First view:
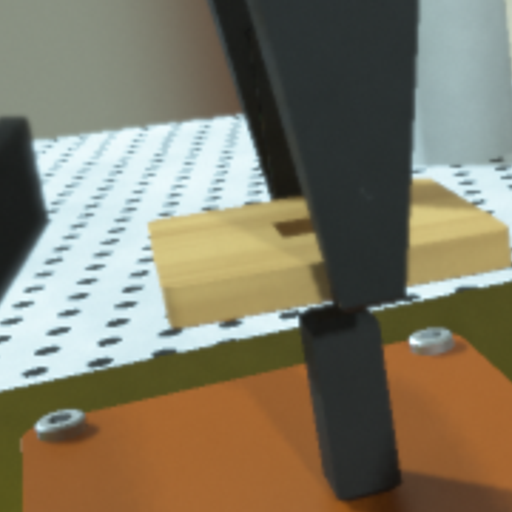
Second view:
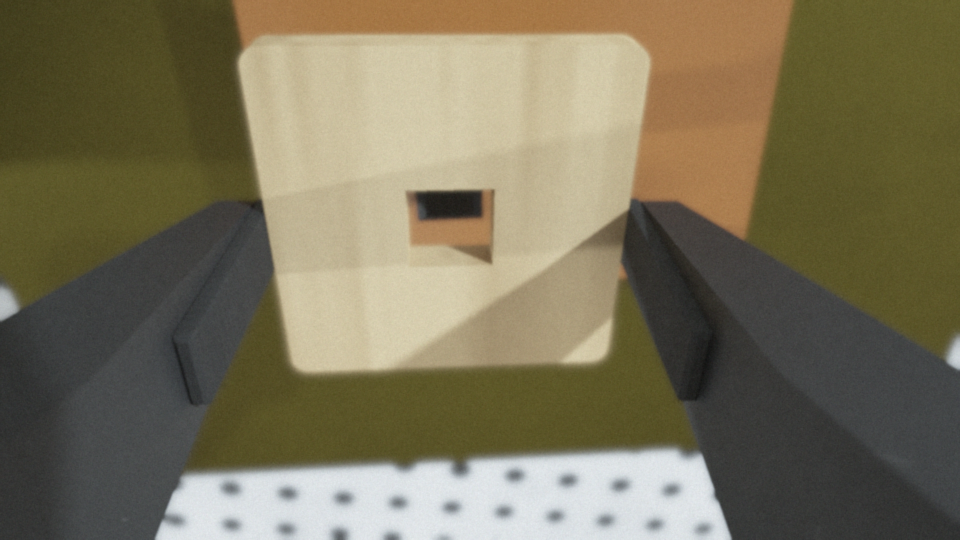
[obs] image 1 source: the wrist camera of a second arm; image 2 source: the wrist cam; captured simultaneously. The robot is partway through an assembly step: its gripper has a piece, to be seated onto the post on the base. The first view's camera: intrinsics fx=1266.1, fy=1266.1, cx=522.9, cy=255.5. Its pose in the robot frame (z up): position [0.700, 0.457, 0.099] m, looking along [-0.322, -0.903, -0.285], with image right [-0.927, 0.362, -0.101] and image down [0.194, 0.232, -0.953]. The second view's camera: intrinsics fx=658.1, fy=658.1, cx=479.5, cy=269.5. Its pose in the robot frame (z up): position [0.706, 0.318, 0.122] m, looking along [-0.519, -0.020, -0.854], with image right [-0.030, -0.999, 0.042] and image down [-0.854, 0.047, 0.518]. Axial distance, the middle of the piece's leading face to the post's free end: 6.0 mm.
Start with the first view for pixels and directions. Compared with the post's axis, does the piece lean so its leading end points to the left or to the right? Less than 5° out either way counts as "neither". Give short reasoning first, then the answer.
Leading end at (320, 261)
10 mm back along its center line: (308, 174)
If it were straight, that would be at (307, 175)
The difference has a component of 0.8 px to the right
At about 9.12 px/mm, that's 0.8 / 9.12 = 0.1 mm
Its back end leans asin(0.1 / 10) = 1° that way, so its leading end points to the left
=> neither

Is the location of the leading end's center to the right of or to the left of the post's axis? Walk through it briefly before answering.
Leading end at (320, 261), post at (336, 309)
Gap along the axis ≈ 6.0 mm
Pushed straight on, it lands at (328, 311)
Its miss has a component of 8.4 px to the left
Scale that way ≈ 8.83 px/mm
Offset = 8.4 / 8.83 = 1.0 mm
=> Left

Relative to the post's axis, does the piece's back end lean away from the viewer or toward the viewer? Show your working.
Leading end at (320, 261)
10 mm back along its center line: (308, 174)
If it were straight, that would be at (307, 175)
The difference has a component of 0.6 px away from the viewer
At about 1.84 px/mm, that's 0.6 / 1.84 = 0.3 mm
Its back end leans asin(0.3 / 10) = 2° that way, so its leading end points toward the viewer
=> Away

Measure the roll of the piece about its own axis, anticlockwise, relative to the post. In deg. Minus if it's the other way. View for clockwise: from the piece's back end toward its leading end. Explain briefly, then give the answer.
Across its leading end, its midline runs from (160, 289) to (469, 234)
Matched to the post, that would run from (160, 290) to (468, 233)
So it's rolled about 2° clockwise
=> -2
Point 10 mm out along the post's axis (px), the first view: (323, 226)
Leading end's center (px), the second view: (449, 209)
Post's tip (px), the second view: (448, 193)
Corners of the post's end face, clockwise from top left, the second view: (422, 172), (472, 170), (474, 214), (426, 216)
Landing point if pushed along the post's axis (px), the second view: (449, 186)
